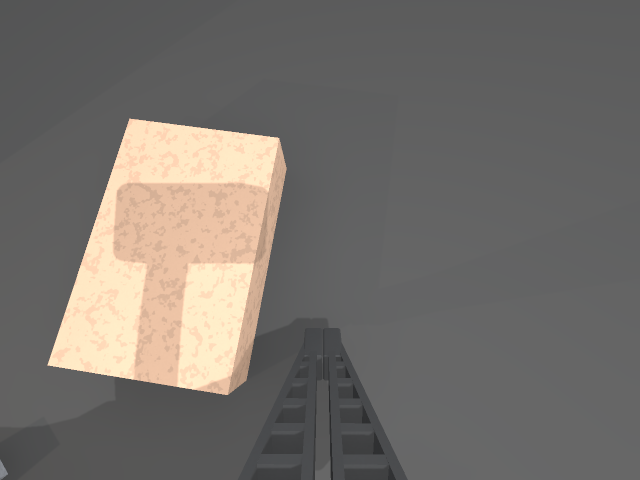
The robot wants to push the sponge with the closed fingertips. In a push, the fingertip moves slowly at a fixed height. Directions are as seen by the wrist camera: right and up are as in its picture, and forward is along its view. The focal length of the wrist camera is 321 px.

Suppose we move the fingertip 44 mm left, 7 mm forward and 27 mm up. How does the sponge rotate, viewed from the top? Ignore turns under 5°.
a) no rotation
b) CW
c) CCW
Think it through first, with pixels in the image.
The push goes from (322, 339) to (227, 277).
In the image, it goes mostly left.
The center of mass is at (188, 249).
The push's line passes through the center of mass.
Pushing left, through the center of mass, slides it with almost no turn.
Answer: a
